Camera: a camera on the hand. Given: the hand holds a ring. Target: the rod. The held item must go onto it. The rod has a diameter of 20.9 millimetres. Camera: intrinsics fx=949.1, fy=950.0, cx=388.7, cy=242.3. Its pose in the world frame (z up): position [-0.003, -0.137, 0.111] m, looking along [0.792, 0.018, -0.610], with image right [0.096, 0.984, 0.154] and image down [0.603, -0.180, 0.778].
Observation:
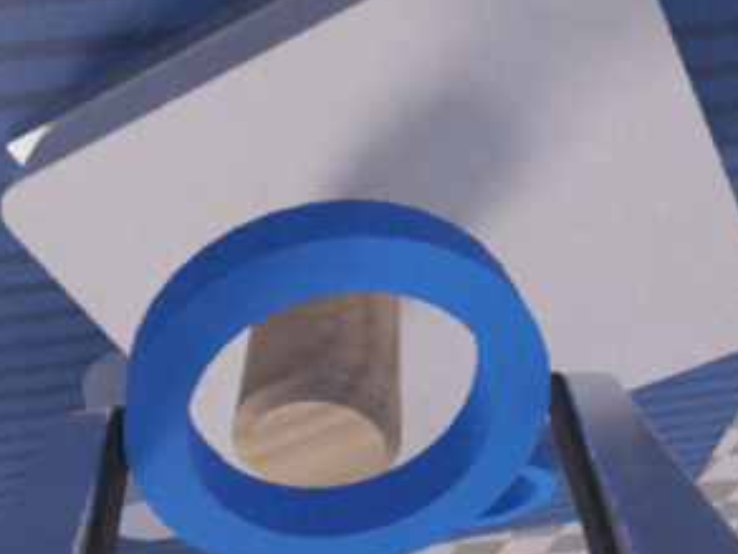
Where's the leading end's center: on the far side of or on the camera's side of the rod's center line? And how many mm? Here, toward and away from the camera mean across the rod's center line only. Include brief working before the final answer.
Leading end at (334, 377), rod at (316, 451)
Gap along the axis ≈ 8.3 mm
Pushed straight on, it lands at (338, 324)
Its miss has a component of 127.8 px towards the camera
Scale that way ≈ 6.31 px/mm
Offset = 127.8 / 6.31 = 20.3 mm
Answer: camera's side, 20.3 mm
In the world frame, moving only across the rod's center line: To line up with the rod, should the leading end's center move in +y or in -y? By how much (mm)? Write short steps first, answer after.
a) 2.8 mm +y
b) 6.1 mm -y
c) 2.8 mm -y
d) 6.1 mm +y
Move right ≈ -1.5 mm, along [0.18, 0.97, 0.18]
Move away from the camera ≈ 20.3 mm, along [0.94, -0.23, 0.27]
y: -1.5 × 0.97 + 20.3 × -0.23 = -6.1 mm
Answer: b
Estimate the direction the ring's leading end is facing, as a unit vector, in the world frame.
[0.35, -0.09, -0.93]
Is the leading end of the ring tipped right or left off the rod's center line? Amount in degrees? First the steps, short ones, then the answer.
Leading end at (334, 377)
10 mm back along its center line: (351, 443)
If it were straight, that would be at (330, 451)
The difference has a component of 20.3 px right
At about 10.77 px/mm, that's 20.3 / 10.77 = 1.9 mm
Its back end leans asin(1.9 / 10) = 11° that way, so its leading end points left
Answer: left, 11°
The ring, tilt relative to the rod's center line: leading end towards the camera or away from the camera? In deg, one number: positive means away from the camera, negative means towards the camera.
6
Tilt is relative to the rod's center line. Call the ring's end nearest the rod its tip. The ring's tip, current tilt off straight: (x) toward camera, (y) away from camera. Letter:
y
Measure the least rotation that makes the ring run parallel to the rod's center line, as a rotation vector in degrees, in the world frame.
[11, 3, 4]
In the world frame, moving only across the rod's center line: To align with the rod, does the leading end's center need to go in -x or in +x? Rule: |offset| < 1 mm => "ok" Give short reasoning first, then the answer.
Move right ≈ -1.5 mm, along [0.18, 0.97, 0.18]
Move away from the camera ≈ 20.3 mm, along [0.94, -0.23, 0.27]
x: -1.5 × 0.18 + 20.3 × 0.94 = 18.8 mm
Answer: +x
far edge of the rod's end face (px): (312, 497)
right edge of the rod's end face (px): (385, 455)
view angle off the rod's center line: 48°
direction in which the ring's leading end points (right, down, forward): [-0.20, -0.49, 0.85]
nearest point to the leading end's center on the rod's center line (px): (311, 506)
